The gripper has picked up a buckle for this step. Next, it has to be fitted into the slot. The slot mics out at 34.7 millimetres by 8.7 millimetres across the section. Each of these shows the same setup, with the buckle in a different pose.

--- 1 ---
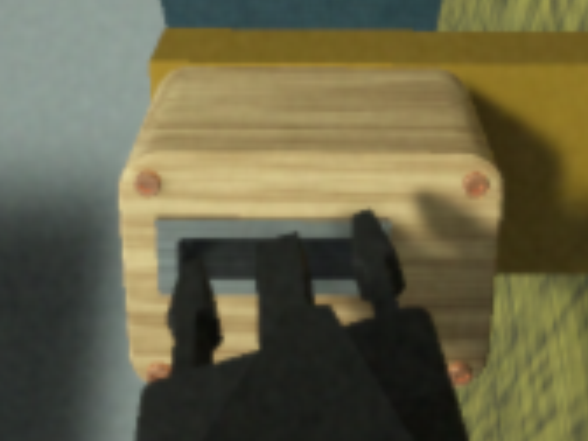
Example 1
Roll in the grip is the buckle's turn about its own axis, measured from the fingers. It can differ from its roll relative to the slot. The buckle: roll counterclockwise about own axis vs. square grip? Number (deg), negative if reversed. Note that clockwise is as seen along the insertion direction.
15
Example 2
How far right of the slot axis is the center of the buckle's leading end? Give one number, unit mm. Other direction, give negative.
2
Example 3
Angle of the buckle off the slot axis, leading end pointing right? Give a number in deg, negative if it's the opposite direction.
-5
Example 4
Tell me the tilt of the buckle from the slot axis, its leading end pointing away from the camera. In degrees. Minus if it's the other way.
1
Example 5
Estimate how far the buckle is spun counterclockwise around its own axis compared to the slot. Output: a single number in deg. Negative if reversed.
15
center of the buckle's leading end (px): (283, 256)
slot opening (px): (273, 259)

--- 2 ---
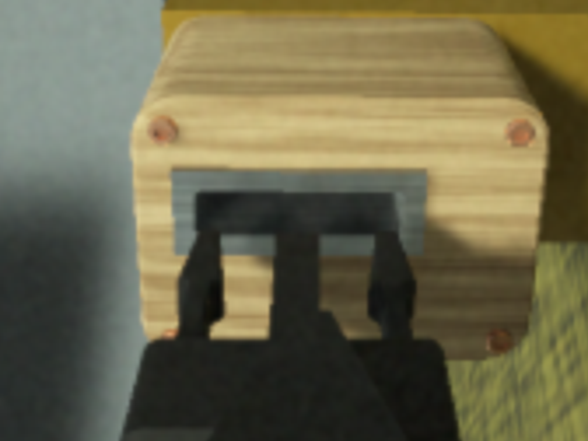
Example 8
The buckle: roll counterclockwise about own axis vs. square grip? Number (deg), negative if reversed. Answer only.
0
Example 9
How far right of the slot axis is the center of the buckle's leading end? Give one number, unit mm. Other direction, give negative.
0
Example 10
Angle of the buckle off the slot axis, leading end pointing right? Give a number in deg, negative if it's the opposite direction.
0
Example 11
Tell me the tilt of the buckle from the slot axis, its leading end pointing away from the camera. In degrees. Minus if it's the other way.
0
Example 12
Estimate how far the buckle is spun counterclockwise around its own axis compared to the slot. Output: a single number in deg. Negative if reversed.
0
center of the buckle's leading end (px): (298, 252)
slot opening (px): (299, 214)

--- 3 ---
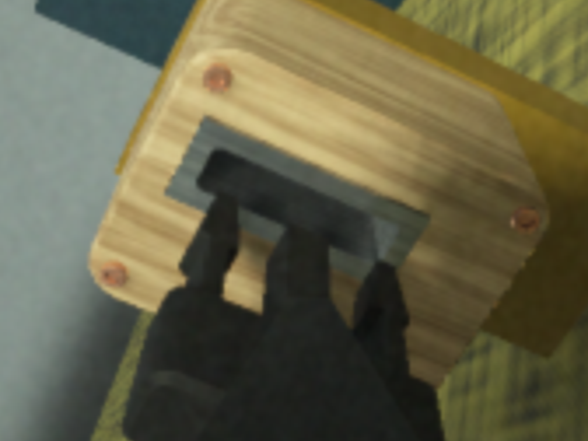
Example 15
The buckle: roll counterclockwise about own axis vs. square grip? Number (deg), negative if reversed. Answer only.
-27
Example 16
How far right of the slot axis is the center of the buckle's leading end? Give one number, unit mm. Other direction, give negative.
0
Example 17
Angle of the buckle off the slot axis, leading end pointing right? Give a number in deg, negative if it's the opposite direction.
0
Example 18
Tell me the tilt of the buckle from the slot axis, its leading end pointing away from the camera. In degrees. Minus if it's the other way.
0
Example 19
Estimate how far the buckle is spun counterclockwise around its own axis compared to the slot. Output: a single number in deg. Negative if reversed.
0
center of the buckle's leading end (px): (297, 248)
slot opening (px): (298, 207)

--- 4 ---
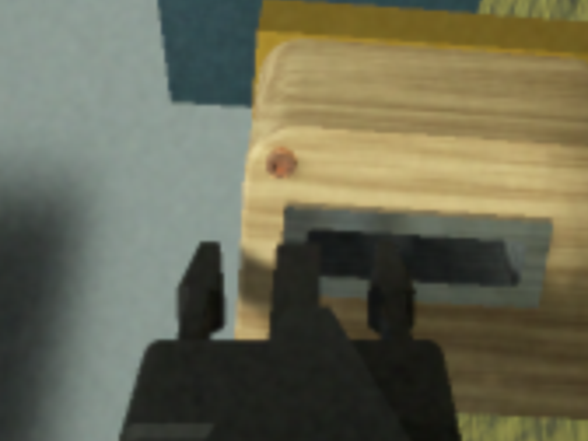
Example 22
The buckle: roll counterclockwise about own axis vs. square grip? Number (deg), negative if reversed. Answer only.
0
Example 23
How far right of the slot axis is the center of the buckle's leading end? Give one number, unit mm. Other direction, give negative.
-18
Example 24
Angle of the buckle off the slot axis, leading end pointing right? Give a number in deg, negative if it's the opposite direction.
0
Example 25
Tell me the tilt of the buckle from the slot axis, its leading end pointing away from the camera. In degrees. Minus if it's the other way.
3
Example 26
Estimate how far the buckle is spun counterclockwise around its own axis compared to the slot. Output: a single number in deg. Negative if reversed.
4
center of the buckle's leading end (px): (298, 264)
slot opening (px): (414, 258)

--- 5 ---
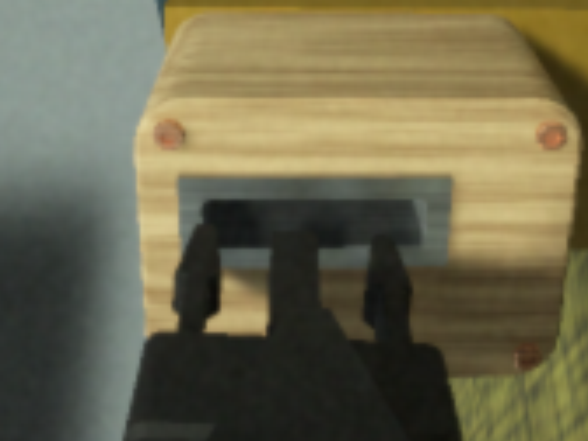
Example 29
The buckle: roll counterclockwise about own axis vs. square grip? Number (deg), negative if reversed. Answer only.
-5
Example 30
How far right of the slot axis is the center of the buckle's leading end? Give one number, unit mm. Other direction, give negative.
-3
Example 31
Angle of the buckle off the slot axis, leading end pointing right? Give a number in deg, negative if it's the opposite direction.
-1
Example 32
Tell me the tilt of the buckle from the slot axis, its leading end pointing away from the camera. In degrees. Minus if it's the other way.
0
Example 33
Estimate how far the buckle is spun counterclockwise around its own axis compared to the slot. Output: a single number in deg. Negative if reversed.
-5
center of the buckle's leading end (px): (292, 251)
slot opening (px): (315, 223)

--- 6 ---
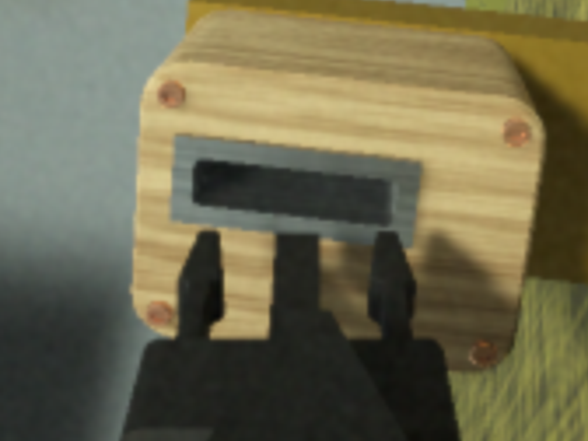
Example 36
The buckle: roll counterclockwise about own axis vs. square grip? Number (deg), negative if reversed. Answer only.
0
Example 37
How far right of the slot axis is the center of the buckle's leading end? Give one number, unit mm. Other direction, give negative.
3
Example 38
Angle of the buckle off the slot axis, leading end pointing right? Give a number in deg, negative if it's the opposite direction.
-6
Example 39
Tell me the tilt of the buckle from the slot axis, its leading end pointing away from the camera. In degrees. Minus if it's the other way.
-5
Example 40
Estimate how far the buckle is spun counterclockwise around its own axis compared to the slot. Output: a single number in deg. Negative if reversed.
4
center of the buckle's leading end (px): (298, 252)
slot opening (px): (293, 193)
